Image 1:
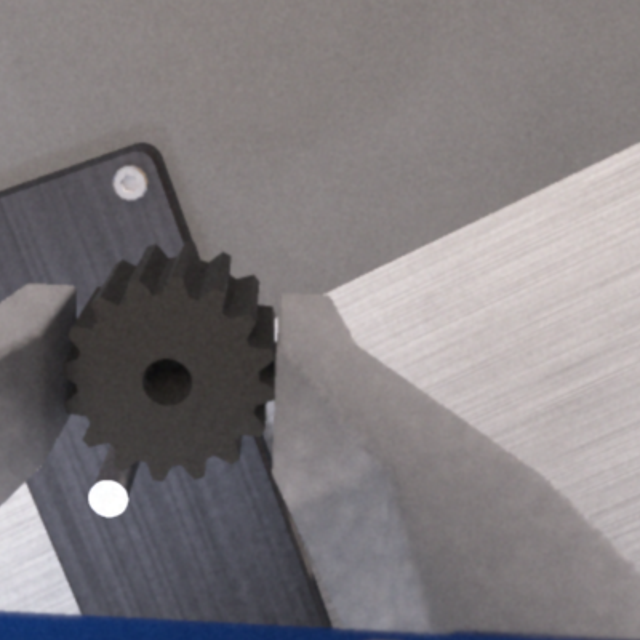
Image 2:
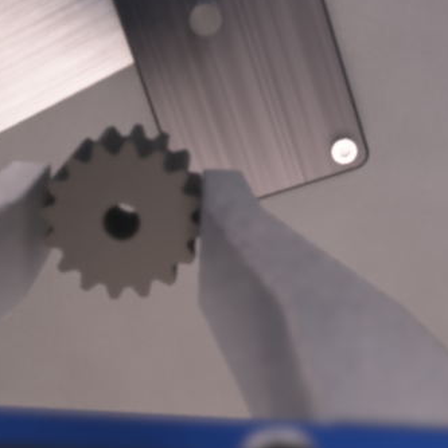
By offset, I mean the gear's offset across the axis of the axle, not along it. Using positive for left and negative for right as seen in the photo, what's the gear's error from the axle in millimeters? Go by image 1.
-1.9 mm
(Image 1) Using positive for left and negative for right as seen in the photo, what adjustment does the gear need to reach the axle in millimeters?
+1.9 mm
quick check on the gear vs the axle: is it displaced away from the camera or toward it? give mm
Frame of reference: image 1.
toward the camera, 31.1 mm
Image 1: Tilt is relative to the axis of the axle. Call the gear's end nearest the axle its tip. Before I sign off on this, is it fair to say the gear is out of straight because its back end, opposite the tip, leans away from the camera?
Yes
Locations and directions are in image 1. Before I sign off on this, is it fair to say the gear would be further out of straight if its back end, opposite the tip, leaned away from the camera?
Yes
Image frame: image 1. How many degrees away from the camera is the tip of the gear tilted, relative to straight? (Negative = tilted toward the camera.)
-2°
